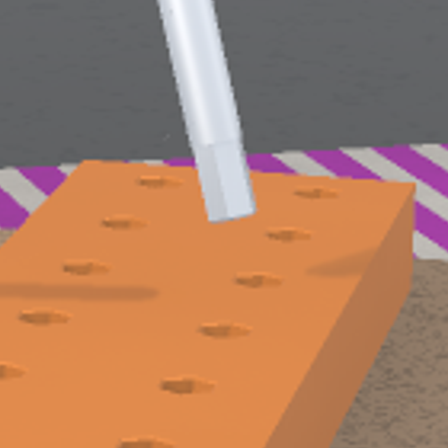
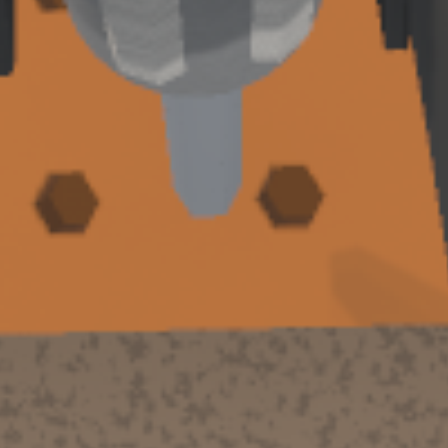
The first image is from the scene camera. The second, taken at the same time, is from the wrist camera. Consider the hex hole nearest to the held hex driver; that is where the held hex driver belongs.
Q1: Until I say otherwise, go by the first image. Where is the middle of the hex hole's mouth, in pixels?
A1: (258, 279)
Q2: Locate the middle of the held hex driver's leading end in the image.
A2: (233, 218)
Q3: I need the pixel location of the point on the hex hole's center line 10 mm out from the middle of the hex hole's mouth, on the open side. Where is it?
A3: (260, 204)
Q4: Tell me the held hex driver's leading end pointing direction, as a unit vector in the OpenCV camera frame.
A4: [0.21, 0.98, 0.05]
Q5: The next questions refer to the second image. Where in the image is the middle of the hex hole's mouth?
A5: (290, 197)
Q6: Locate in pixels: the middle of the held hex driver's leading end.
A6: (207, 187)
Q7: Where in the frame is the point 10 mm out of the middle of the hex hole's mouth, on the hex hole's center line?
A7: (279, 208)
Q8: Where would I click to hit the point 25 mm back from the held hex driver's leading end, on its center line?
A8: (204, 134)
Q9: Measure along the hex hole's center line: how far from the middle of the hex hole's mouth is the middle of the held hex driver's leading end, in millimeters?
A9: 9.8 mm
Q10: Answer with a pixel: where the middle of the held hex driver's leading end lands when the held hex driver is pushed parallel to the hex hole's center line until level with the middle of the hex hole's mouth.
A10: (220, 177)
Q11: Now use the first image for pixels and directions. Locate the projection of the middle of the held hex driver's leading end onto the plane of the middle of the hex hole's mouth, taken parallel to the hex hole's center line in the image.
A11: (231, 293)
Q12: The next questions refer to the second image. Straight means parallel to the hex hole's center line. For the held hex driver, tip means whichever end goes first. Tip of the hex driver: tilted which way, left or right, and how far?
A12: 7° to the left
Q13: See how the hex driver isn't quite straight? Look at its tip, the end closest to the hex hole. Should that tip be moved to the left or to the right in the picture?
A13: Right
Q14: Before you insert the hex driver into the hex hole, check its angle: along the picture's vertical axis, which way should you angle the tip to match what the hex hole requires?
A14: Up
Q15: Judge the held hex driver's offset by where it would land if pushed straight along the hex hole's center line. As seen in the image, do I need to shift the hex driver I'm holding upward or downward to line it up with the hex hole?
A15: downward
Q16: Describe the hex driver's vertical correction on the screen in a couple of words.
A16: Move it down
